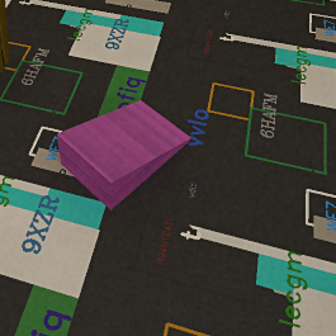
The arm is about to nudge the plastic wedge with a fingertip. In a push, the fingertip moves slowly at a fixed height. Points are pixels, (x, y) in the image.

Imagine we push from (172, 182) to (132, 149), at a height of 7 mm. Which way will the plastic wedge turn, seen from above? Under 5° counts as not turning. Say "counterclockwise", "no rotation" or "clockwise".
counterclockwise
